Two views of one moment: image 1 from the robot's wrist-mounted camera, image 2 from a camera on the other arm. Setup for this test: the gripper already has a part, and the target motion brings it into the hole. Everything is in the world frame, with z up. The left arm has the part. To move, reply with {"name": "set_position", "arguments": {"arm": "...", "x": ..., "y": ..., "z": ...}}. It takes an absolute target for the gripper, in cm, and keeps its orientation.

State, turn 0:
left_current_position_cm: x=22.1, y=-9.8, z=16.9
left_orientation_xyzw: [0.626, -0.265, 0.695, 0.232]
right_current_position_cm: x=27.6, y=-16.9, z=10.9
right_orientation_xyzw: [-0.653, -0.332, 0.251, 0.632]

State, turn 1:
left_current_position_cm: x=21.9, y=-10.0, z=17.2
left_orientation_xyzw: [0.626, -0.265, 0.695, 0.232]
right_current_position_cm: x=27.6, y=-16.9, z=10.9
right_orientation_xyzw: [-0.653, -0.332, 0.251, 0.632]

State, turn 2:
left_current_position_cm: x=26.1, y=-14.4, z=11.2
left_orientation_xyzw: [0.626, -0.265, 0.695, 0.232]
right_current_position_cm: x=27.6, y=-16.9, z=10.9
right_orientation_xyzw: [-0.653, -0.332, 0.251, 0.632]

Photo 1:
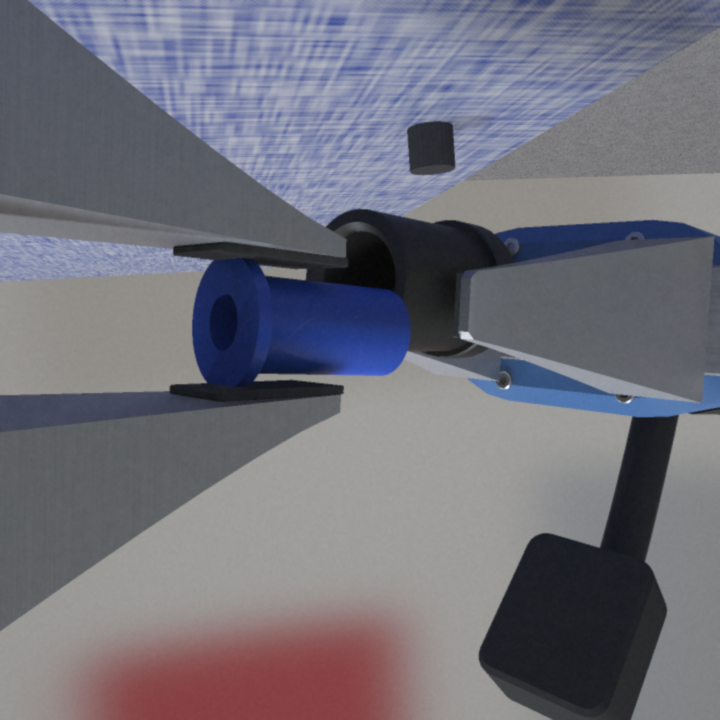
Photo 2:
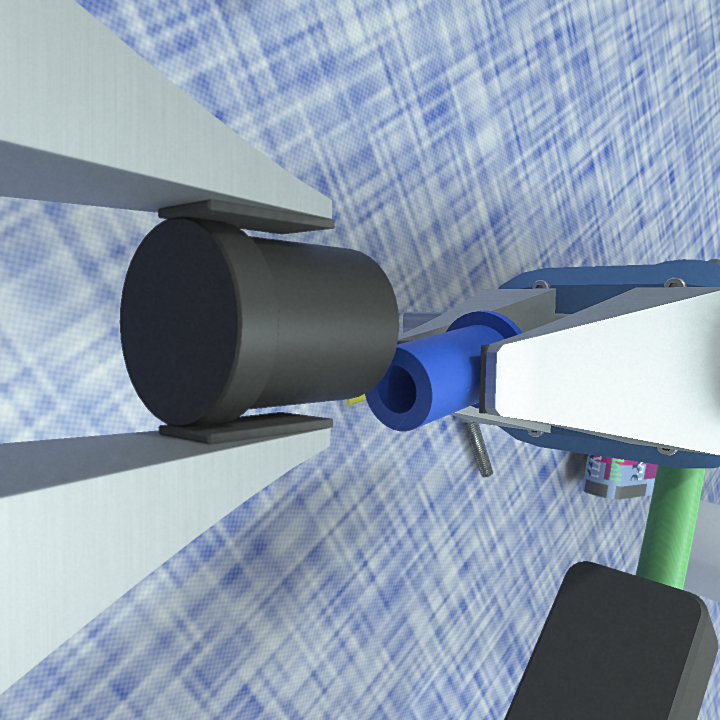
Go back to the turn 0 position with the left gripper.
{"name": "set_position", "arguments": {"arm": "left", "x": 22.1, "y": -9.8, "z": 16.9}}
